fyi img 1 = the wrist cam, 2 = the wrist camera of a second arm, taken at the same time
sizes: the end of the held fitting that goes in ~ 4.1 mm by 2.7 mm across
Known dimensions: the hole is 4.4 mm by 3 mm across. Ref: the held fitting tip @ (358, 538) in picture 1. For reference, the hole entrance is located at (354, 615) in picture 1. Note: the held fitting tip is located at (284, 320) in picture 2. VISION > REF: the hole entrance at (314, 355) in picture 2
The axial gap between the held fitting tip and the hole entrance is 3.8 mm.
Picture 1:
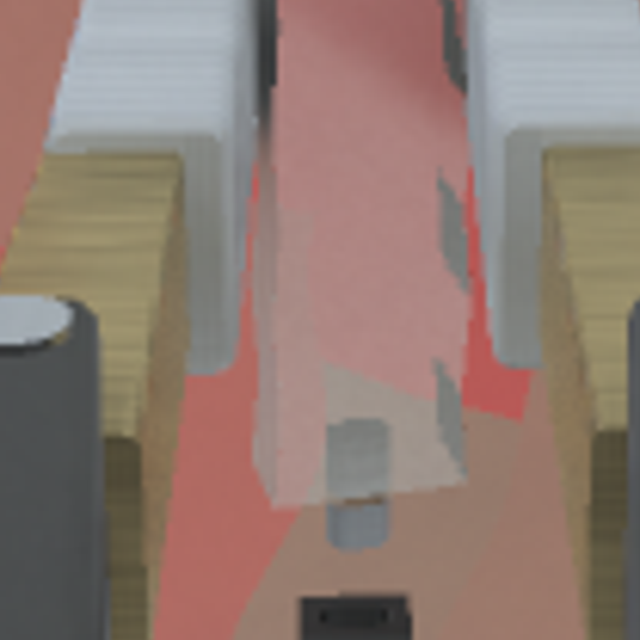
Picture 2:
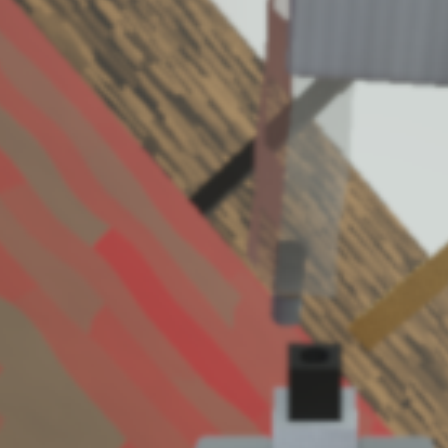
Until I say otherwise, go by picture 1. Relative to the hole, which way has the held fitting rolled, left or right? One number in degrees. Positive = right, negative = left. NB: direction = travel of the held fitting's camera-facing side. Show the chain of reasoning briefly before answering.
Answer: Across its tip, its midline runs from (327, 543) to (389, 534)
Matched to the hole, that would run from (326, 538) to (390, 538)
So it's rolled about 15° right
=> 15
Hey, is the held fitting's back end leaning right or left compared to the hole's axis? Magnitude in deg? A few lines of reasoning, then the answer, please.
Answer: Tip at (358, 538)
30 mm back along its center line: (361, 102)
If it were straight, that would be at (352, 85)
The difference has a component of 8.4 px right
At about 16.58 px/mm, that's 8.4 / 16.58 = 0.5 mm
Its back end leans asin(0.5 / 30) = 1° that way, so its tip points left
=> Right, 1°
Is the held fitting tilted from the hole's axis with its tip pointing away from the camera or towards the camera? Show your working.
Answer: Tip at (358, 538)
30 mm back along its center line: (361, 102)
If it were straight, that would be at (352, 85)
The difference has a component of 14.3 px towards the camera
At about 4.75 px/mm, that's 14.3 / 4.75 = 3.0 mm
Its back end leans asin(3.0 / 30) = 6° that way, so its tip points away from the camera
=> Away
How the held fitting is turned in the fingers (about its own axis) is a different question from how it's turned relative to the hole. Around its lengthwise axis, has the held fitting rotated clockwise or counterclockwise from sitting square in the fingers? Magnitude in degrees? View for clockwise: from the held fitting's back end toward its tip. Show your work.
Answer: Across its tip, its midline runs from (327, 543) to (389, 534)
Square in the fingers, that would run from (326, 538) to (390, 538)
So it's rolled about 15° counterclockwise
=> Counterclockwise, 15°
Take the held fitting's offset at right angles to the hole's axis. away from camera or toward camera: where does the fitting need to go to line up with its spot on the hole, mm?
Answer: toward camera, 3.1 mm
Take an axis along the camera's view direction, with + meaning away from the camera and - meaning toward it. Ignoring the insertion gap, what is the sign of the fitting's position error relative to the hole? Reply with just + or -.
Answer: +
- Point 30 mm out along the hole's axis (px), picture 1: (348, 161)
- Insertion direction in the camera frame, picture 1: [0.01, 0.97, 0.25]
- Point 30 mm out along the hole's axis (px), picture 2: (314, 59)
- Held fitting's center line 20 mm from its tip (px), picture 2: (303, 125)
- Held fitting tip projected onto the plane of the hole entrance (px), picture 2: (285, 354)
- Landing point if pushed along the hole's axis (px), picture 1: (359, 593)
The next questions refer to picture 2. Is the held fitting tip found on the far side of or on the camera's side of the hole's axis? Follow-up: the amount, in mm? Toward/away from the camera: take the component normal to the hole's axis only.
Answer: Far side, 0.3 mm
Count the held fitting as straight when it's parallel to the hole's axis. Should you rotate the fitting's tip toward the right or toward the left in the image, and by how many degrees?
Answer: Toward the right, 6°
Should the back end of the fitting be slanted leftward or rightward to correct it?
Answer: It should be slanted leftward.
